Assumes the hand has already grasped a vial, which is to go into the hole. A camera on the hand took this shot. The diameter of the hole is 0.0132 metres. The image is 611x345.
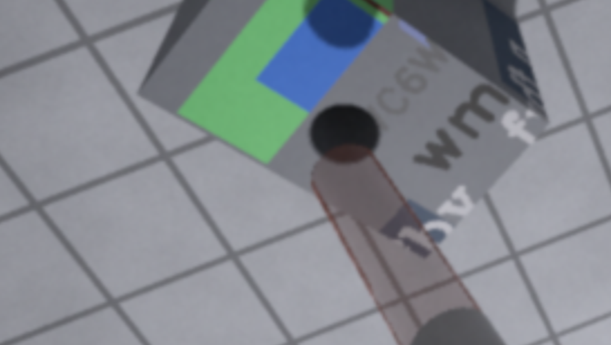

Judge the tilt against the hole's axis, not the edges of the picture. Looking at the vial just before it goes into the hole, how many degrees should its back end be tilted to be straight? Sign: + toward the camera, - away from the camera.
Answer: -4°

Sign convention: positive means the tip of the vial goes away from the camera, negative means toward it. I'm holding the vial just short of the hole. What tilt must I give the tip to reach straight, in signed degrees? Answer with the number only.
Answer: -4

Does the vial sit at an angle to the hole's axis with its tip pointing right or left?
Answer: Left

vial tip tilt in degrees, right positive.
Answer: -17

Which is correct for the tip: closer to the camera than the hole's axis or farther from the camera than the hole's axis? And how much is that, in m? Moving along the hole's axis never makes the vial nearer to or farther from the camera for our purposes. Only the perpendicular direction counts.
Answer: Closer, 0.0059 m

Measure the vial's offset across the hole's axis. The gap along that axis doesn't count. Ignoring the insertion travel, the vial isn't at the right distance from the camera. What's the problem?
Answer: It's too close to the camera.

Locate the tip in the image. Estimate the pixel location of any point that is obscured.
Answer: (344, 172)

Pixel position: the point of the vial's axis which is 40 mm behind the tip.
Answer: (423, 299)

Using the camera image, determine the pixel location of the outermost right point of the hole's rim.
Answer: (378, 136)

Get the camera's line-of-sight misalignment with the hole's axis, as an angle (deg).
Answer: 29 degrees

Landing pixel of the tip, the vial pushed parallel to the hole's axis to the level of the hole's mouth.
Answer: (348, 107)
